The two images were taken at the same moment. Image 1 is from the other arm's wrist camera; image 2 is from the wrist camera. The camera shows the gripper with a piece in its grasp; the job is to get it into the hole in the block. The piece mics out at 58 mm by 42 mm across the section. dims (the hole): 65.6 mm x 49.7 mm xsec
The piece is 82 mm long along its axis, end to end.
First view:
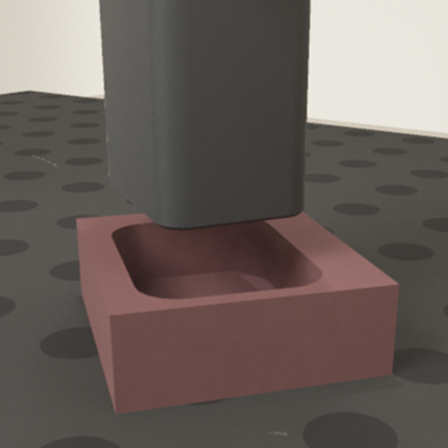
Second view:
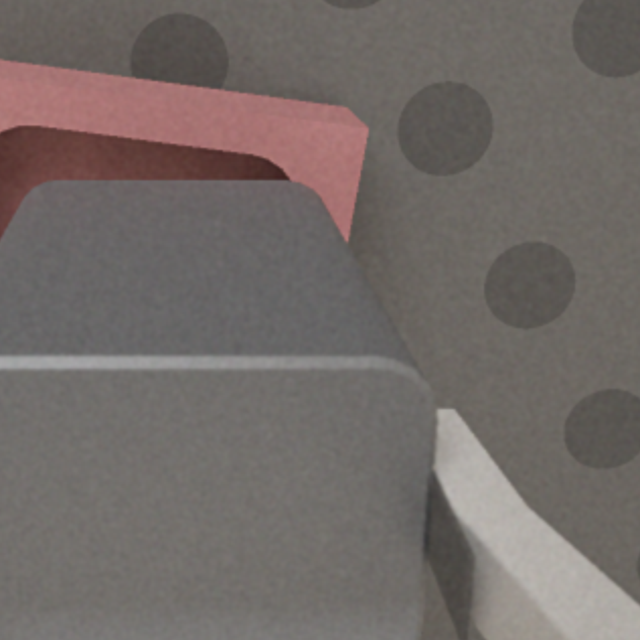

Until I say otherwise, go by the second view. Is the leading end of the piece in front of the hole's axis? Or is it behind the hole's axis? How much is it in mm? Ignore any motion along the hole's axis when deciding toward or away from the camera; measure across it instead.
Behind, 0.6 mm
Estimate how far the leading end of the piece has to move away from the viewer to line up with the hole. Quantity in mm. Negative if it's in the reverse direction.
-0.6
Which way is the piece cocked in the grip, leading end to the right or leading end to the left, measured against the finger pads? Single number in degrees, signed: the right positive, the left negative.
0
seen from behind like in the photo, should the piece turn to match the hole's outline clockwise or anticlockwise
clockwise
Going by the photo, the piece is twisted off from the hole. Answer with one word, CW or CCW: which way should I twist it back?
CW
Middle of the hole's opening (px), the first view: (209, 251)
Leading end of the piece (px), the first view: (201, 197)
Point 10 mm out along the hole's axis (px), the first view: (209, 217)
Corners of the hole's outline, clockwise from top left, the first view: (106, 226), (258, 214), (336, 283), (142, 303)
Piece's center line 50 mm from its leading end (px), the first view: (198, 13)
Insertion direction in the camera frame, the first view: [-0.01, 0.93, 0.36]
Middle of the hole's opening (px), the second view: (129, 258)
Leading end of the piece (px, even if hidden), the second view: (173, 285)
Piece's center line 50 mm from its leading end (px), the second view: (173, 403)
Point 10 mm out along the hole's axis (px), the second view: (126, 274)
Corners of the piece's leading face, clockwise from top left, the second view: (22, 183), (322, 184), (314, 381), (29, 382)
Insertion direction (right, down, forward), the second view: [-0.02, -0.25, 0.97]
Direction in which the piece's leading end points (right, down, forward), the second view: [-0.02, -0.25, 0.97]
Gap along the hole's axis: 13.4 mm
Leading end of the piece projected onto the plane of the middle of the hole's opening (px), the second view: (173, 263)
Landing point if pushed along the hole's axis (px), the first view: (202, 242)
